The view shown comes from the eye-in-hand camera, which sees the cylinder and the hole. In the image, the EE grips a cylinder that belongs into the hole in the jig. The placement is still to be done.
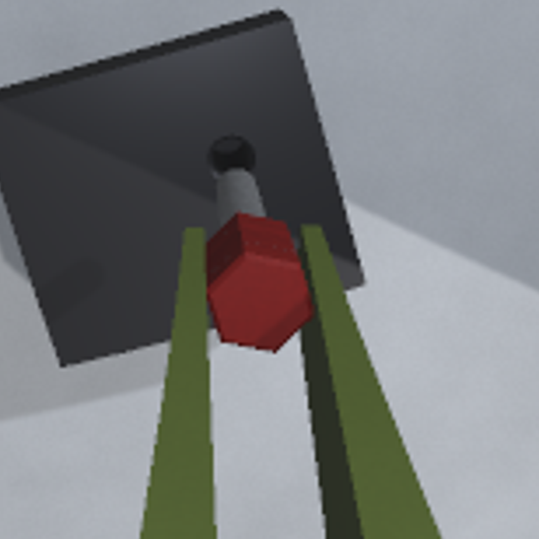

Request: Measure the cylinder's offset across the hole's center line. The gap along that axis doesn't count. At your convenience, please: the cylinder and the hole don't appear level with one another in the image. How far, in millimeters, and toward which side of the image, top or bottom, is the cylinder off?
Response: Toward the bottom, 1.0 mm
